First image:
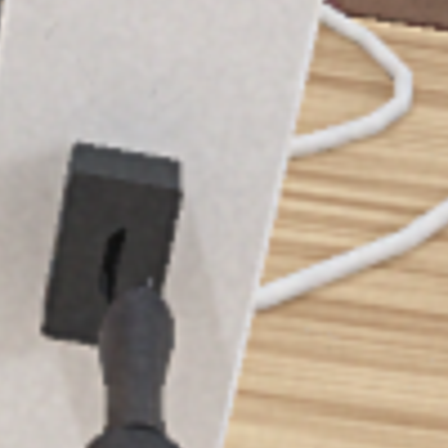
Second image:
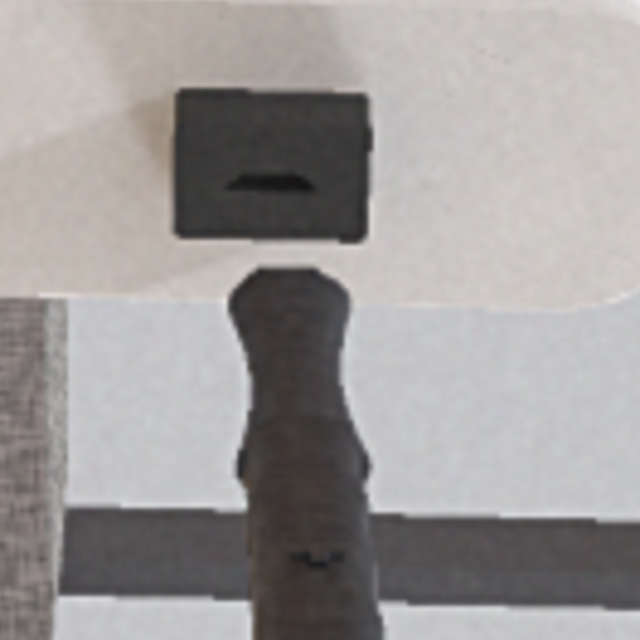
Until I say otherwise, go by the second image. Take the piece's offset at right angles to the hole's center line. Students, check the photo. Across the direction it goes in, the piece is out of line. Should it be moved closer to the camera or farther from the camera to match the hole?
Closer
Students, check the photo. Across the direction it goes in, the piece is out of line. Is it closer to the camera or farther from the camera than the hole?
Farther
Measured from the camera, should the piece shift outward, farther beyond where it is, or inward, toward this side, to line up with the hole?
Inward
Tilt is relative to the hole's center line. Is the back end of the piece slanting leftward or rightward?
It slants rightward.
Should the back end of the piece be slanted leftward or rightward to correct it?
It should be slanted leftward.
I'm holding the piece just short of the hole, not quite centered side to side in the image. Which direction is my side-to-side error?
Rightward.
